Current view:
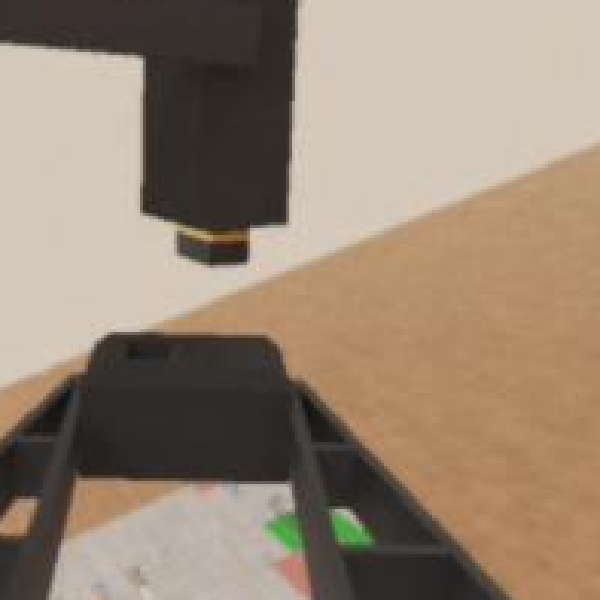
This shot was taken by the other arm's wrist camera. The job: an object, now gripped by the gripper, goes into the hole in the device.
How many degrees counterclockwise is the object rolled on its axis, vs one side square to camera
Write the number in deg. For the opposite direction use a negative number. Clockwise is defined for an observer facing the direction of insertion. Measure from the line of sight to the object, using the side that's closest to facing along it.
29.6

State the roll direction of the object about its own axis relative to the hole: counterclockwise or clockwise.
Counterclockwise

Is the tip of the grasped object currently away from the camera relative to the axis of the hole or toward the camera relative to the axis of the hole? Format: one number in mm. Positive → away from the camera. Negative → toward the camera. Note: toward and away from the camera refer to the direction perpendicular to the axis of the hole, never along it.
3

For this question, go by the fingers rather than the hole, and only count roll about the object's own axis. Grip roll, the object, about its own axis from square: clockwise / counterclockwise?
Counterclockwise
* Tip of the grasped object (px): (210, 260)
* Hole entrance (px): (148, 347)
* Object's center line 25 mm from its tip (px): (216, 85)
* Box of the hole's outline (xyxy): [122, 337, 172, 359]
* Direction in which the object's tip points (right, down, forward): [-0.03, 0.97, 0.22]
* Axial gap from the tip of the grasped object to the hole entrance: 13 mm
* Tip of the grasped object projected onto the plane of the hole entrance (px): (208, 343)
